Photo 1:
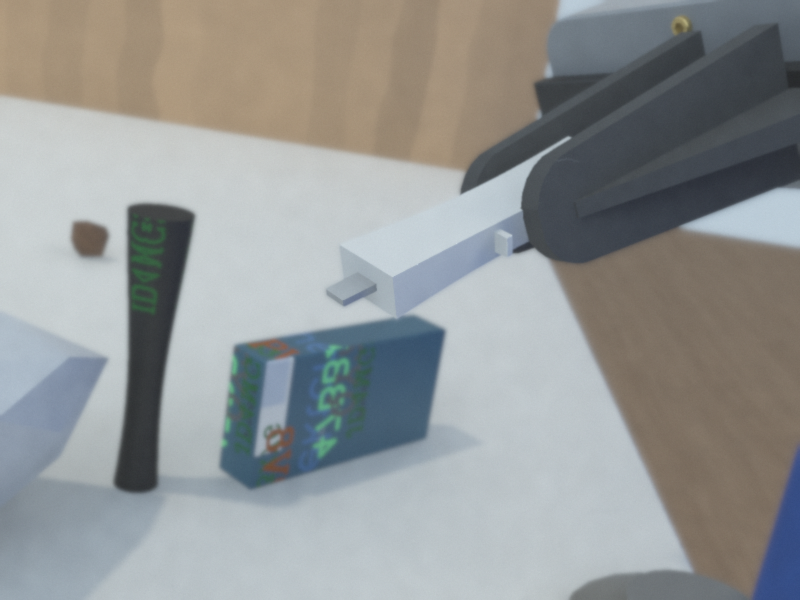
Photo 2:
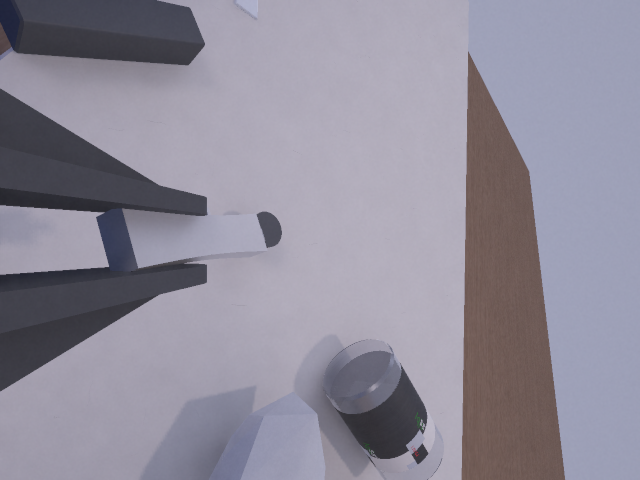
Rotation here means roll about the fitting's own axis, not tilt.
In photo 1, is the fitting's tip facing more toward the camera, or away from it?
Toward
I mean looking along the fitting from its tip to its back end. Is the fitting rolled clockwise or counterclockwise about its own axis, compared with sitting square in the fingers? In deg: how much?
Clockwise, 18 deg
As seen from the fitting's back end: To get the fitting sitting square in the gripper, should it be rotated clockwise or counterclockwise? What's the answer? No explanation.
Clockwise
